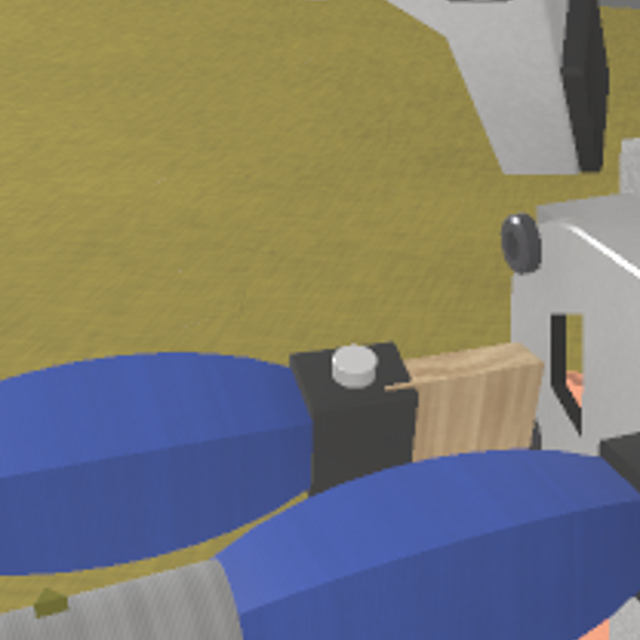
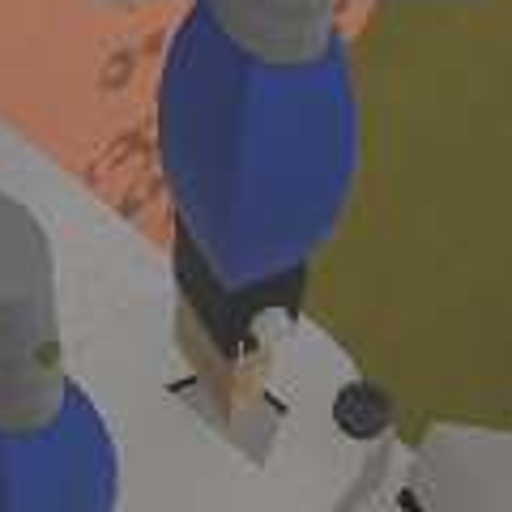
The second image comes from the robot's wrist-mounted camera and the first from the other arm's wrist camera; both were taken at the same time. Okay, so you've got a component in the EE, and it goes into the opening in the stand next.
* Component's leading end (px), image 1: (527, 387)
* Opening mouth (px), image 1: (566, 363)
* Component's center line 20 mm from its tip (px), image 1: (343, 420)
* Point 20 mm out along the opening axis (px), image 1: (391, 401)
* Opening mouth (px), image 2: (235, 405)
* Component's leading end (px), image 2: (225, 374)
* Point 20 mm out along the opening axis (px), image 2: (240, 310)
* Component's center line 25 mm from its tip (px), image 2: (241, 241)
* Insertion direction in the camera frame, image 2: [-0.06, 0.58, 0.81]
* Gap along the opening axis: 5 mm
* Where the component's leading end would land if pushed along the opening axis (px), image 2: (224, 395)
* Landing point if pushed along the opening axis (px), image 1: (565, 378)
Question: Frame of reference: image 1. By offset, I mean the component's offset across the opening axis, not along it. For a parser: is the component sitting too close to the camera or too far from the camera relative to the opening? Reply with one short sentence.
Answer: It is too far from the camera.
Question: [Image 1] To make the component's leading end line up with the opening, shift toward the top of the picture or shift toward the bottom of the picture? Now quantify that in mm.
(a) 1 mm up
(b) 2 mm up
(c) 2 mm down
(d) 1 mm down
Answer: b
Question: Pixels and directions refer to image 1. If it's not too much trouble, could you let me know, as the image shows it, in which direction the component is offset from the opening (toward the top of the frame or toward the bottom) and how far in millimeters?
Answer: Toward the bottom of the frame, 2 mm
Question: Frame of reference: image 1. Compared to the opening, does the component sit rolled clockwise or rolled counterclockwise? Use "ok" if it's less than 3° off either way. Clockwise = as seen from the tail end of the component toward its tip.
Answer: Clockwise
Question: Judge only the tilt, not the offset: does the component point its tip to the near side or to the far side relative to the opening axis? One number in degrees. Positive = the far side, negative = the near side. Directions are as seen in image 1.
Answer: -3
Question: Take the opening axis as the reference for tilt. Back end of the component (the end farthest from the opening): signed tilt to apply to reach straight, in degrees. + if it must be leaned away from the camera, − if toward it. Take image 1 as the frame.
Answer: -3°
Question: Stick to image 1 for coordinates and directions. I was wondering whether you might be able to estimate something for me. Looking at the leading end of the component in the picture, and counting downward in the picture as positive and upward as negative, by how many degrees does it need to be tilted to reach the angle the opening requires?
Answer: -2°
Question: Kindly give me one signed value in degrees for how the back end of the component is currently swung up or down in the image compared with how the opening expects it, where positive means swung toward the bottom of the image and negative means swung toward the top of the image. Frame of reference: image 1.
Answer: -2°
